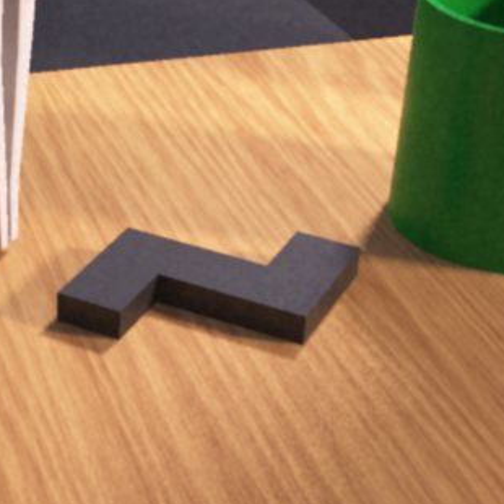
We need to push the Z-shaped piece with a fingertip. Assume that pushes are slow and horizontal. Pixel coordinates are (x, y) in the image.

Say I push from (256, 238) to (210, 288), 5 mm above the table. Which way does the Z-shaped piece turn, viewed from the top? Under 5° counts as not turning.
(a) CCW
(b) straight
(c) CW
b
